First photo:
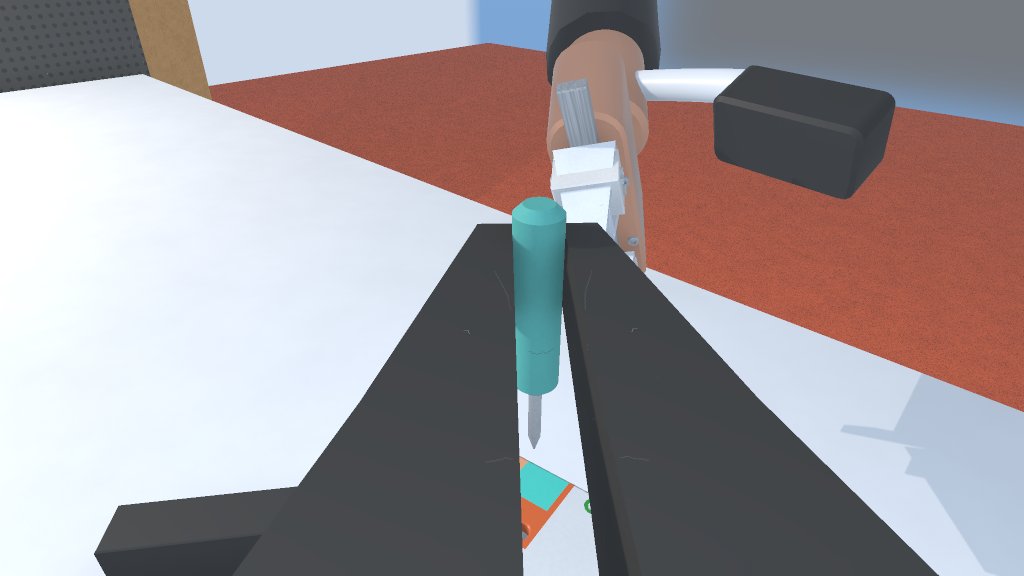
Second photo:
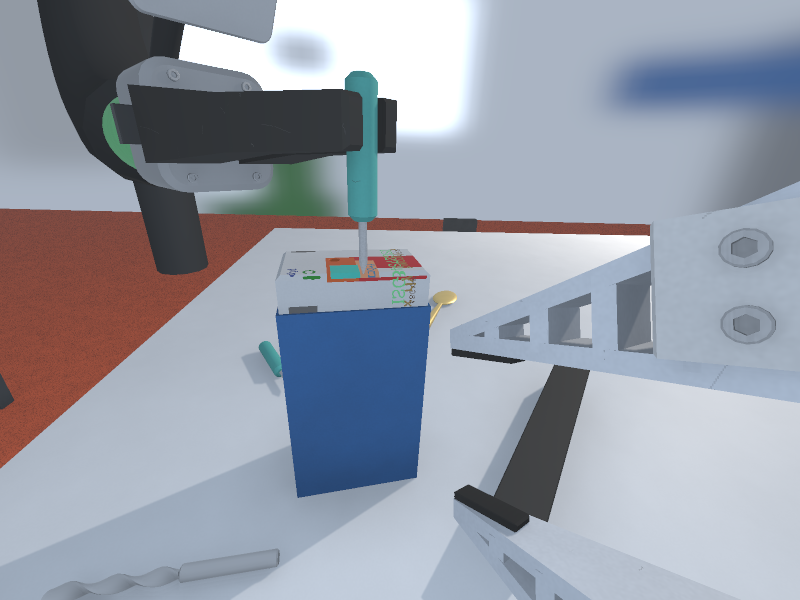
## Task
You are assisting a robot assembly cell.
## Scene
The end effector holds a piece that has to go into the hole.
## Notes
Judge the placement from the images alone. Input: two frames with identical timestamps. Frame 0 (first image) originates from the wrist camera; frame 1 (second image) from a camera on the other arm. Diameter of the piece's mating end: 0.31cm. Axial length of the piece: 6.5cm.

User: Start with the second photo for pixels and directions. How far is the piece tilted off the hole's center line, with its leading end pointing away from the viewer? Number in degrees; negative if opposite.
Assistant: -2

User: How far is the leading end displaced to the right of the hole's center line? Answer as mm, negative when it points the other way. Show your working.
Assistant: Leading end at (363, 274), hole at (334, 259)
Gap along the axis ≈ 0.6 mm
Pushed straight in, it lands at (363, 275)
Its miss has a component of 28.7 px to the right
Scale that way ≈ 2.48 px/mm
Offset = 28.7 / 2.48 = 11.6 mm
So: 11.6

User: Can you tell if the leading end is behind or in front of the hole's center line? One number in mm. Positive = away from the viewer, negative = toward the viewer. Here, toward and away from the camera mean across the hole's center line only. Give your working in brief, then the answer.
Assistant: The second photo: leading end at (363, 274), hole at (334, 259)
The first photo: leading end at (534, 448), hole at (518, 530)
Let g be the gap along the axis, d the offset away from the second photo's camera, and s the offset to the right in the second photo
s ≈ 11.6 mm
In the second photo it looks -5.6 mm out along the axis: 0.95 g + 0.3 d - 0.01 s = -5.6
In the first photo it looks 18.9 mm out along the axis: 0.6 g - 0.63 d + 0.49 s = 18.9
Solving: g = 0.7 mm, d = -20.4 mm
So: -20.4

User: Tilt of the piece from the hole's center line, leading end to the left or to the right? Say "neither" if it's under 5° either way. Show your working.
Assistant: Leading end at (363, 274)
50 mm back along its center line: (361, 128)
If it were straight, that would be at (362, 128)
The difference has a component of 1.0 px to the left
At about 3.09 px/mm, that's 1.0 / 3.09 = 0.3 mm
Its tail end leans asin(0.3 / 50) = 0° that way
So: neither

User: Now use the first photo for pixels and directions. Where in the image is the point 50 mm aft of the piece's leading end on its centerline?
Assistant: (537, 274)

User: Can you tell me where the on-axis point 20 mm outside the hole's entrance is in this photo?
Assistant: (520, 464)

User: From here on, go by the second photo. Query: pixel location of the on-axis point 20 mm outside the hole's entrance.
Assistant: (332, 212)

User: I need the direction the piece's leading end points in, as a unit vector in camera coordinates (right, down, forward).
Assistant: [-0.03, 0.92, 0.38]

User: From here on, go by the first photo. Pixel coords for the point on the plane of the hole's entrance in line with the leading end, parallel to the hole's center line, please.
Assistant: (533, 450)

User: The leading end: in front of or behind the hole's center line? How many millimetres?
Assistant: Behind, 23.2 mm

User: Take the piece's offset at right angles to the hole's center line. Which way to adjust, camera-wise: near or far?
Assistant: Near.

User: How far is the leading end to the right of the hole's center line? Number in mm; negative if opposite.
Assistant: 2.9

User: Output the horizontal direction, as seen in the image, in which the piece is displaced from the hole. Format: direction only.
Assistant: right
